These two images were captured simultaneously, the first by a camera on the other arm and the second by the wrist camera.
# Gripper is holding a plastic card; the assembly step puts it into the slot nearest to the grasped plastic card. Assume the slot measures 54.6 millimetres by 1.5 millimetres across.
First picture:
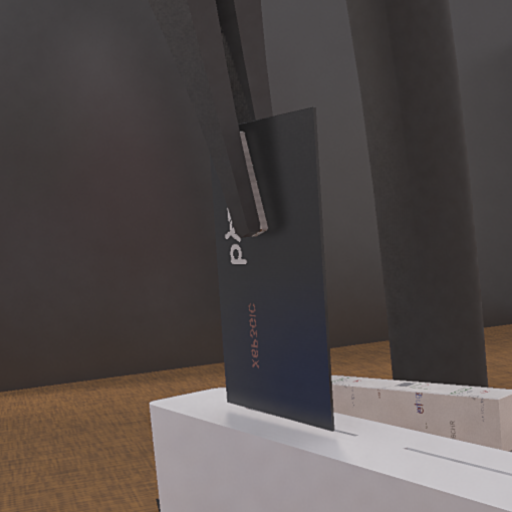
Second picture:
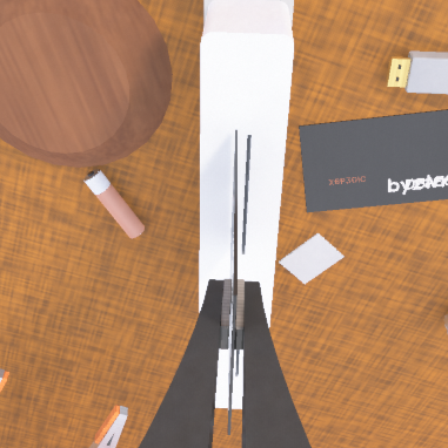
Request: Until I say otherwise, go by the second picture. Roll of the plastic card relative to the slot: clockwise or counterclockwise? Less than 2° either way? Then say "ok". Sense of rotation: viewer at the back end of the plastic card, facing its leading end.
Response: ok

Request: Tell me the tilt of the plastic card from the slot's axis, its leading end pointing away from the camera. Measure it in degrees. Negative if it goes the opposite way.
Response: -0.8

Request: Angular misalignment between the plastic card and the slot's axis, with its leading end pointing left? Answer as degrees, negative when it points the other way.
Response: 1.3

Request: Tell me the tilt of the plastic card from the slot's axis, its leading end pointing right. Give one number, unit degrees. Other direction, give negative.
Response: -1.3

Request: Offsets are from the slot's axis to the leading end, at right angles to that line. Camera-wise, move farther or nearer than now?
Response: Farther
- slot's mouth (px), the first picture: (296, 420)
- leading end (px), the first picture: (276, 415)
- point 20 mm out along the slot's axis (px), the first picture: (290, 353)
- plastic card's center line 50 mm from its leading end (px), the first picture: (265, 245)
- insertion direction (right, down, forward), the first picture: [0.10, 0.99, 0.09]
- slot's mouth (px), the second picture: (246, 198)
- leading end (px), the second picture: (233, 192)
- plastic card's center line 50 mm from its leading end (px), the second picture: (232, 280)
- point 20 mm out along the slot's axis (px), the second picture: (245, 228)
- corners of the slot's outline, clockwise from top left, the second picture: (247, 136), (251, 136), (245, 252), (241, 252)
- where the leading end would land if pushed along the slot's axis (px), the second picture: (234, 190)
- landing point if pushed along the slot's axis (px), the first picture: (276, 422)

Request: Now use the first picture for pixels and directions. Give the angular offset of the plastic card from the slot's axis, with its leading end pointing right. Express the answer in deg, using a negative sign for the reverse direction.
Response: -1.6
